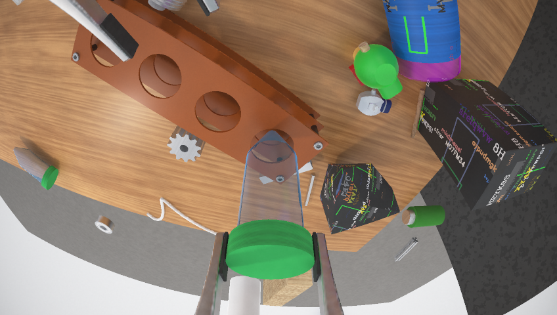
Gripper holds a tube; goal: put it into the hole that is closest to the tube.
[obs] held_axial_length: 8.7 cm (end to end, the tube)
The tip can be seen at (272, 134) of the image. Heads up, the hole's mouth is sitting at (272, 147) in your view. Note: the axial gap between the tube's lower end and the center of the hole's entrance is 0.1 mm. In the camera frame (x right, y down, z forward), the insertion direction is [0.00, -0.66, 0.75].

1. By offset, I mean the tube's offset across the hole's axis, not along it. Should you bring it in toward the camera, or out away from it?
Out away from it

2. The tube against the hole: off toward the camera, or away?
toward the camera

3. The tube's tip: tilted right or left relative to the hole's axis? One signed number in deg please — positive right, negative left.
0
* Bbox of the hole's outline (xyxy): [250, 128, 294, 163]
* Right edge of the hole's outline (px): (294, 147)
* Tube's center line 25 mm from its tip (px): (271, 160)
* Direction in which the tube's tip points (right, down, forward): [0.00, -0.66, 0.75]
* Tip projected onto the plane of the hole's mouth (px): (272, 134)
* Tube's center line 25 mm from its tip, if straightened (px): (271, 160)
